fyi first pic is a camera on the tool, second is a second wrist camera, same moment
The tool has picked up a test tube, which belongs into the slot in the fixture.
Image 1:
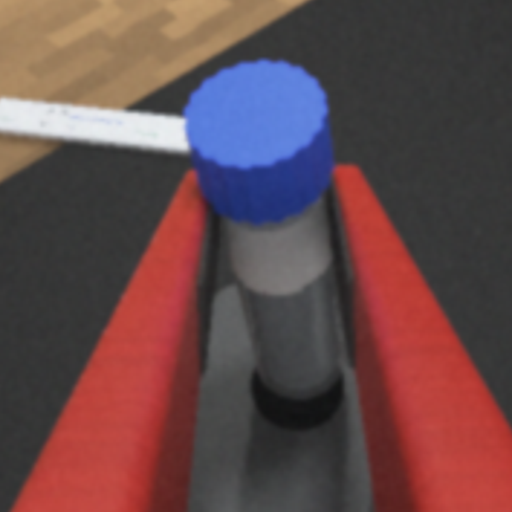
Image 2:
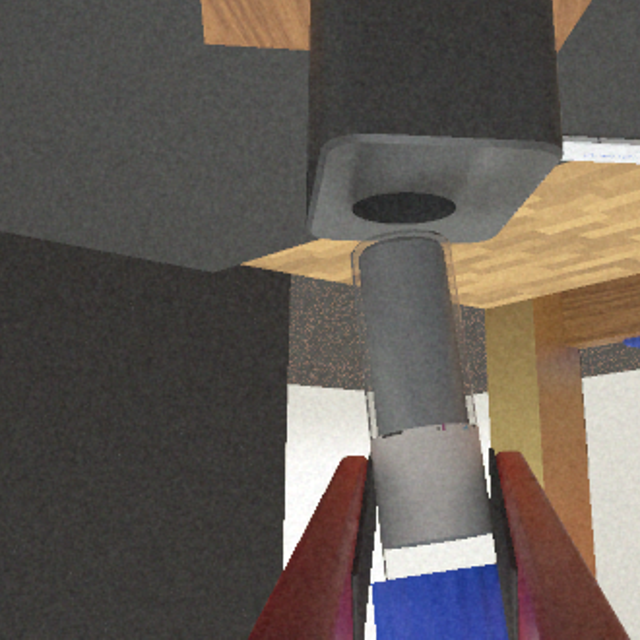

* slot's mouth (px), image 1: [297, 384]
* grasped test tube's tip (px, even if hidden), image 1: [301, 355]
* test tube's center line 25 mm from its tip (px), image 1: [287, 279]
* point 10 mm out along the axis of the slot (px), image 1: [297, 353]
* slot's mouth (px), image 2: [404, 209]
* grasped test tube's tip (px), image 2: [399, 245]
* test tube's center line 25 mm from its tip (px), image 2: [417, 382]
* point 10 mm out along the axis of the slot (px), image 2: [405, 262]
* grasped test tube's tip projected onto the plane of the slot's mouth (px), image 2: [399, 212]
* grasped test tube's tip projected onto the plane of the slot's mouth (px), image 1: [301, 375]

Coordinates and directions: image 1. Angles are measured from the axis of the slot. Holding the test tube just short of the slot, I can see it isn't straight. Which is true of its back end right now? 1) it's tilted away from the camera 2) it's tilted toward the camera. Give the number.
2

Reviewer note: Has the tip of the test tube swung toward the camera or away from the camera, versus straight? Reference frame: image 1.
The tip has swung 3° away from the camera.

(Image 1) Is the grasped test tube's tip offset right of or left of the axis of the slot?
right

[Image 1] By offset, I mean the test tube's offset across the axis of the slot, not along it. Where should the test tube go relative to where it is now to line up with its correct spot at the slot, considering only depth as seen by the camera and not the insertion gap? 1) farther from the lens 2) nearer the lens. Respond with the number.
2

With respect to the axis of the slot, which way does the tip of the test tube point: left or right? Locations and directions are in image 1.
right
